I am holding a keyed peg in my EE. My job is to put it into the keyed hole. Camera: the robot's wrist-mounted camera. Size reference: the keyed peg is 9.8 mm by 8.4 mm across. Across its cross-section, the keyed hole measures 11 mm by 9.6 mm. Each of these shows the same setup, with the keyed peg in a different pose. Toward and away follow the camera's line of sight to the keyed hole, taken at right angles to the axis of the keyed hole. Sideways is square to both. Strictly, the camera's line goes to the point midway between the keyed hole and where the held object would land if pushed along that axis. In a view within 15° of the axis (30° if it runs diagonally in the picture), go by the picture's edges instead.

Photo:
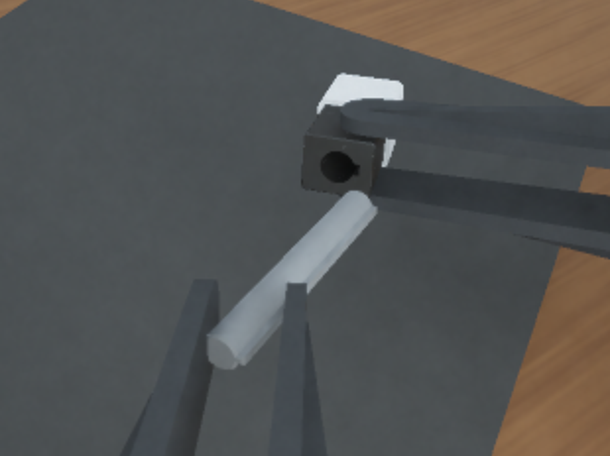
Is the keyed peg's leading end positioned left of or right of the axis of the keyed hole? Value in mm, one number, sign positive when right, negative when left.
9.1
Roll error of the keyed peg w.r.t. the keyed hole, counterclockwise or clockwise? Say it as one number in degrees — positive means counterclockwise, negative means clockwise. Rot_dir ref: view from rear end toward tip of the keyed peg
2
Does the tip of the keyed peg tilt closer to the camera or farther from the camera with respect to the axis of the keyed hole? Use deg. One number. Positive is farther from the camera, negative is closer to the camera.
-7
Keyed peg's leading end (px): (358, 204)
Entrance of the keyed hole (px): (337, 167)
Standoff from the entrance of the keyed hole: 11.1 mm

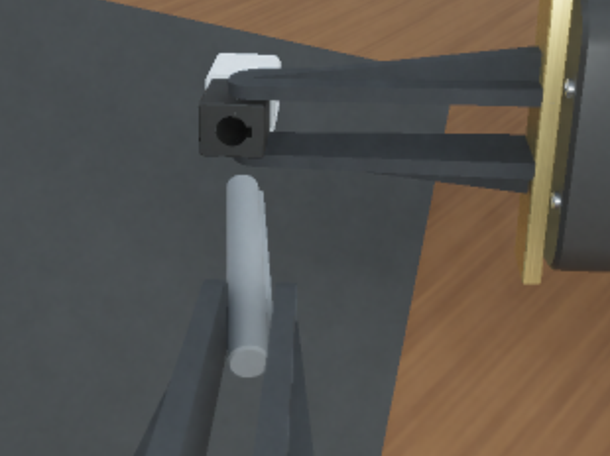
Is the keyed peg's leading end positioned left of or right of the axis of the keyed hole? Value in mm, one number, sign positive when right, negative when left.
7.2
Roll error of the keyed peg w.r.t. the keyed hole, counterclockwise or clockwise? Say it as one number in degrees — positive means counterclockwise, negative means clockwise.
-24
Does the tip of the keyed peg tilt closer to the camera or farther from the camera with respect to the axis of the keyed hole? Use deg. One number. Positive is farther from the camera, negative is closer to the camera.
-4
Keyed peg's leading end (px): (242, 187)
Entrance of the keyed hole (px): (231, 131)
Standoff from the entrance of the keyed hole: 30.4 mm

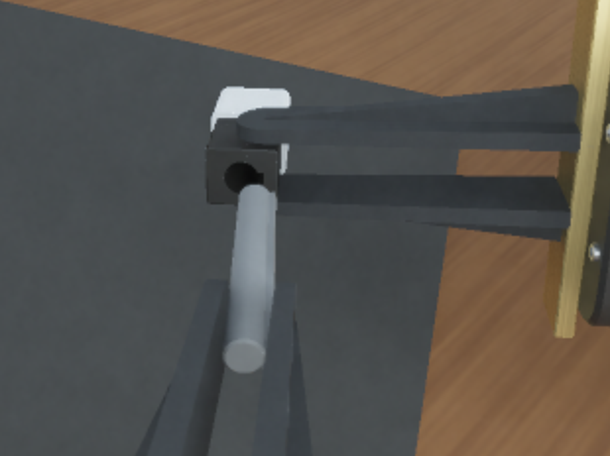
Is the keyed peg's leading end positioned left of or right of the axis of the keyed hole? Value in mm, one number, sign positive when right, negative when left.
4.6
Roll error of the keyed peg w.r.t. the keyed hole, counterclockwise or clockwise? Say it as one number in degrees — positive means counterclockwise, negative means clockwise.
11
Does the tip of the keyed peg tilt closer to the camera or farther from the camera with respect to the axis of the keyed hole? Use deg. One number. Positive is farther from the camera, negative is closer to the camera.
-2
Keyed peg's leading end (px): (254, 197)
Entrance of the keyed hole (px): (241, 178)
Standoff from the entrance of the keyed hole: 7.2 mm

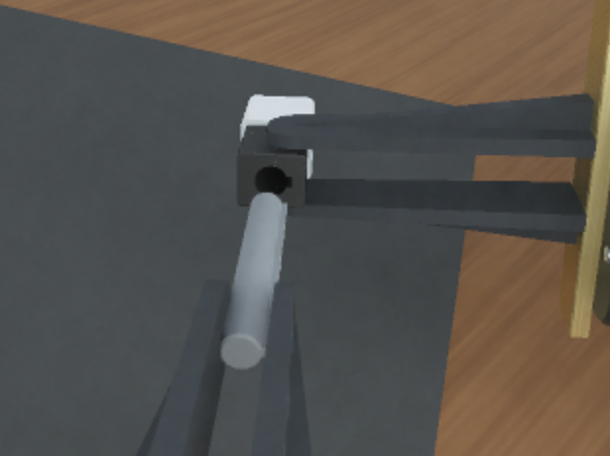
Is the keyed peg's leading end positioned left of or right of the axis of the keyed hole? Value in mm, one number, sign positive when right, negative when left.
0.0
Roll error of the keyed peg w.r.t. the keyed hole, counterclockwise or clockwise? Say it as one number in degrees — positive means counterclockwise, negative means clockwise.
0
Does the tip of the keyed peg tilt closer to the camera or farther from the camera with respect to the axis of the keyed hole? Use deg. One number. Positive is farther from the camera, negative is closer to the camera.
0
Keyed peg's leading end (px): (266, 205)
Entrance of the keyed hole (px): (271, 181)
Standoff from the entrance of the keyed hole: 16.2 mm

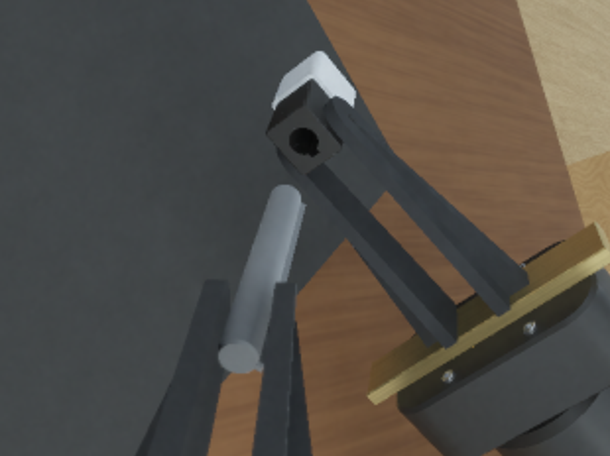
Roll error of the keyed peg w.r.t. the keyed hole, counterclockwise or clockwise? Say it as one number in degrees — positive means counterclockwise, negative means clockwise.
23
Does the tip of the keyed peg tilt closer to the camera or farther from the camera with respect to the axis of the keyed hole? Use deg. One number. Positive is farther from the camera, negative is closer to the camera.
0
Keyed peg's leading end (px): (286, 197)
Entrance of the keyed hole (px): (303, 141)
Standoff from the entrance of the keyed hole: 44.3 mm

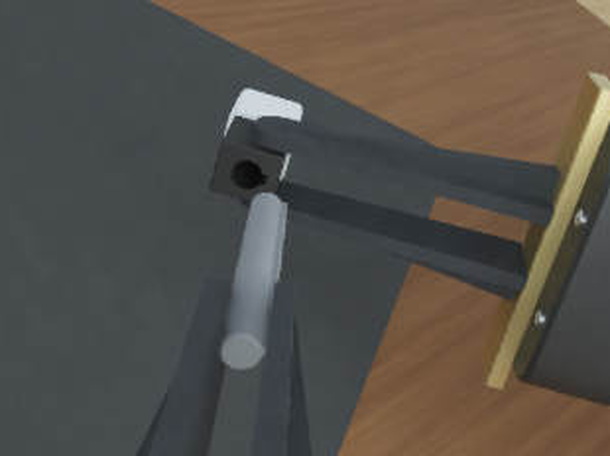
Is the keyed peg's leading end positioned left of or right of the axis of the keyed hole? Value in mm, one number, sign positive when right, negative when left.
8.1
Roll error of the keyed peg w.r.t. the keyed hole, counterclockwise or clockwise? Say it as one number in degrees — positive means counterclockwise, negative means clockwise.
19
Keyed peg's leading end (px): (266, 205)
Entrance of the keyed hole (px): (246, 174)
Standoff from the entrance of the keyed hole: 24.5 mm

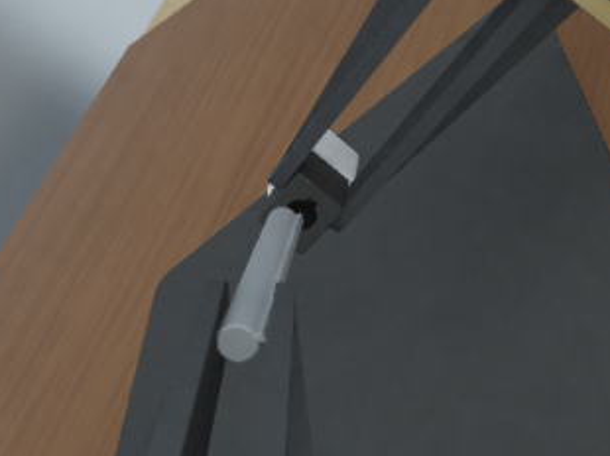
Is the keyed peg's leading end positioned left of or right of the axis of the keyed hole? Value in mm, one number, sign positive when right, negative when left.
-3.9
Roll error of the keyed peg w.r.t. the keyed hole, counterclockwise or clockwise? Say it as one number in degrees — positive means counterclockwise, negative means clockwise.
-33
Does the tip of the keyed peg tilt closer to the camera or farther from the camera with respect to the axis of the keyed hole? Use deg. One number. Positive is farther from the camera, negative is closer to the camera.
1
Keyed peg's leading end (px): (283, 221)
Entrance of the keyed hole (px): (300, 215)
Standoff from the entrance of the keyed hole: 11.3 mm

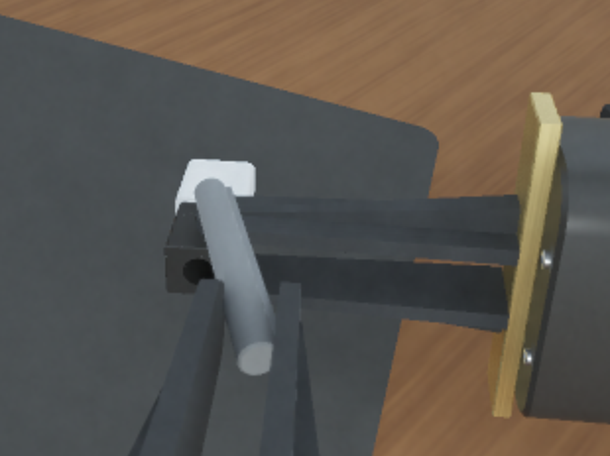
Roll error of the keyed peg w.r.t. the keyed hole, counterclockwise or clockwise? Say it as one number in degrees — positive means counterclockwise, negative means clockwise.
1
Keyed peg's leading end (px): (209, 190)
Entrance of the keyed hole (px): (199, 272)
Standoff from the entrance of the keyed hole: 5.6 mm
